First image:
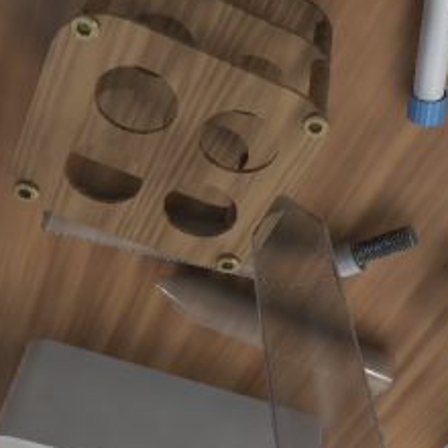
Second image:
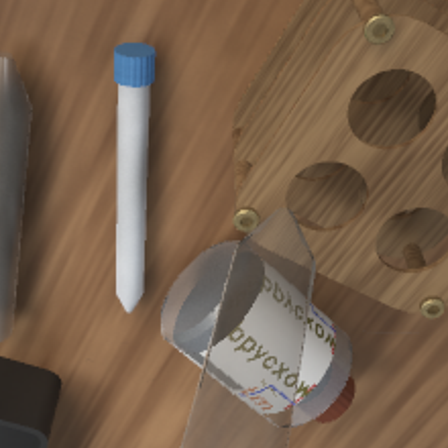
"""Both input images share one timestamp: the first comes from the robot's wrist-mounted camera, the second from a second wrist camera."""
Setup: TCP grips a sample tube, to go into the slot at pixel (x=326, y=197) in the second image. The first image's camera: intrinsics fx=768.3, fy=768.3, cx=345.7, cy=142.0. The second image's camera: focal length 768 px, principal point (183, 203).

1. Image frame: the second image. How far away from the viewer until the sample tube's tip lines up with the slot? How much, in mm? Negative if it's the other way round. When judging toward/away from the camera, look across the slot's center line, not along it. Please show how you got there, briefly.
The second image: tip at (284, 215), slot at (326, 197)
The first image: tip at (282, 202), slot at (238, 142)
Let g be the gap along the axis, d the offset away from the second image's camera, and s the offset to the right in the second image
s ≈ -10.1 mm
In the second image it looks 1.7 mm out along the axis: 0.54 g + 0.84 d + 0.04 s = 1.7
In the first image it looks 11.4 mm out along the axis: 0.64 g - 0.68 d + 0.36 s = 11.4
Solving: g = 15.5 mm, d = -7.5 mm
Answer: 7.5

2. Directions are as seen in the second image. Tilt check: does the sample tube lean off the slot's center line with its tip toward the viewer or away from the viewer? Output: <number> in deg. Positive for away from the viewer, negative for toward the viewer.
-5

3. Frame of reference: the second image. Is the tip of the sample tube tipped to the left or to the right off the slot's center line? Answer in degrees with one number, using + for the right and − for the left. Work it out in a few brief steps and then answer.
Tip at (284, 215)
50 mm back along its center line: (243, 404)
If it were straight, that would be at (307, 382)
The difference has a component of 68.6 px to the left
At about 6.02 px/mm, that's 68.6 / 6.02 = 11.4 mm
Its tail end leans asin(11.4 / 50) = 13° that way, so its tip points to the right
Answer: 13
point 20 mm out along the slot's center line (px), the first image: (227, 199)
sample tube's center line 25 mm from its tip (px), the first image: (295, 271)
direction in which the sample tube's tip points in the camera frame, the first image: [-0.18, -0.50, 0.85]
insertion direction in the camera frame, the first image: [0.02, -0.62, 0.78]
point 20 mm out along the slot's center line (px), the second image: (337, 246)
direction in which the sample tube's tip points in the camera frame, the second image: [0.24, -0.63, 0.74]
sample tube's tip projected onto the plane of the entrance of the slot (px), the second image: (279, 178)
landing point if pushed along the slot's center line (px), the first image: (287, 158)

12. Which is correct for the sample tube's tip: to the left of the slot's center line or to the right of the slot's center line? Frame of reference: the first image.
right
